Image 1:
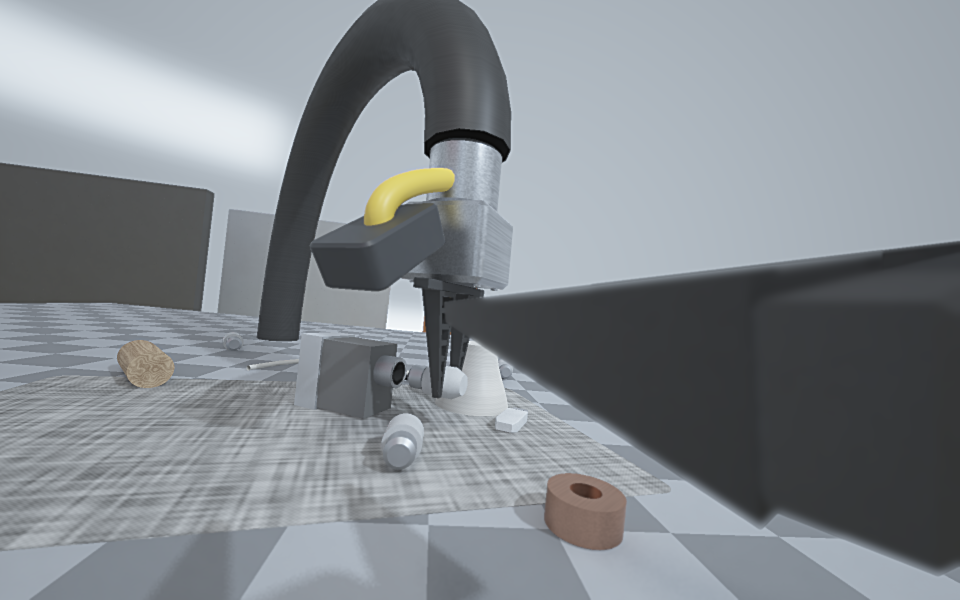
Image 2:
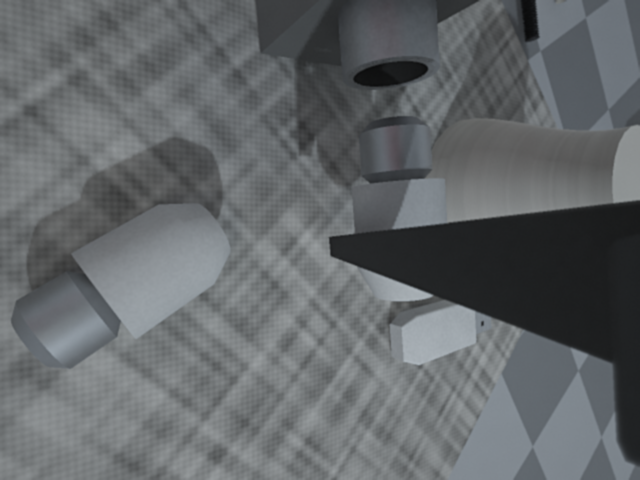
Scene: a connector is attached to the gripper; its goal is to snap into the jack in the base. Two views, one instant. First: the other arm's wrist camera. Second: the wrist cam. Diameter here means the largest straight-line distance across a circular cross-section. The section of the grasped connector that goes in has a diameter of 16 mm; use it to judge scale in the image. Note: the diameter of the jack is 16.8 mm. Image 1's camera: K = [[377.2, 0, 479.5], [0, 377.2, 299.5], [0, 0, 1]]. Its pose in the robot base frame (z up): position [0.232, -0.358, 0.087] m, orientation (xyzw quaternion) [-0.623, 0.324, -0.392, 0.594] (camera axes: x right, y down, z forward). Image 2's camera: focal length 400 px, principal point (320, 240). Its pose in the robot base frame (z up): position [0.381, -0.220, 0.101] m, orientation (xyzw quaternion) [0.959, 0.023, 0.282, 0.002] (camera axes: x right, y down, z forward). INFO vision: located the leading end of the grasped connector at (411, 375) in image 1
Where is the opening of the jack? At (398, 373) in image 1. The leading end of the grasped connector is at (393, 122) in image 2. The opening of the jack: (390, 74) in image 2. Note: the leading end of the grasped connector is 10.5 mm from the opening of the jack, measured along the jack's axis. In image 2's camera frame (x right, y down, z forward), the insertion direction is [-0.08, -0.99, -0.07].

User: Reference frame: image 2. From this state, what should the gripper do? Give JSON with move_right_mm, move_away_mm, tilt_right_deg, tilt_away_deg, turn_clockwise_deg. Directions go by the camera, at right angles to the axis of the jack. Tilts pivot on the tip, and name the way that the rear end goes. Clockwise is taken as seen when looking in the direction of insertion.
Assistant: {"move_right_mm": 0.0, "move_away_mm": -0.1, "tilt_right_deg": 0, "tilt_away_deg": 0, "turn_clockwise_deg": 0}
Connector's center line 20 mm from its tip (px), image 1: (437, 380)
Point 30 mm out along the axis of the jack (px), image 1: (436, 380)
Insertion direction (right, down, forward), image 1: [-0.93, -0.09, 0.35]
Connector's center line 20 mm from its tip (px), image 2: (398, 209)
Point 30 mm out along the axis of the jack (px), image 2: (398, 207)
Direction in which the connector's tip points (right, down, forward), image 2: [-0.08, -0.99, -0.07]
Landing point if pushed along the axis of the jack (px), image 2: (390, 74)
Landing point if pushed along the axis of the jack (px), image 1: (398, 373)
